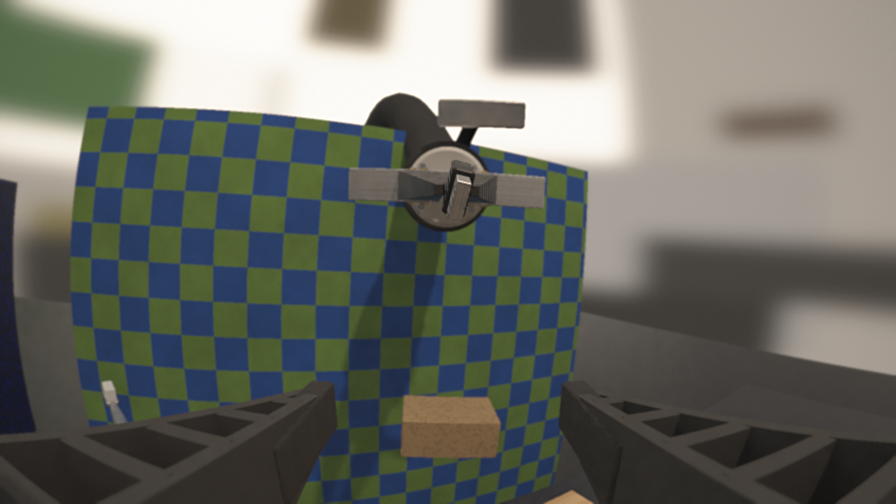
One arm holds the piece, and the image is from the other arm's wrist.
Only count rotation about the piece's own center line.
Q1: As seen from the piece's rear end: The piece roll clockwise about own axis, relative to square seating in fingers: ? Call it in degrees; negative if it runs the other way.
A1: -11
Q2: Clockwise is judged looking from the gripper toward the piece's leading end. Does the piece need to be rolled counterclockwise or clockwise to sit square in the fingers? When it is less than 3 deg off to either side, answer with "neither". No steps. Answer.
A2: Clockwise
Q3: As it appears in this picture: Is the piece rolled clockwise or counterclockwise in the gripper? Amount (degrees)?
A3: Clockwise, 11 deg
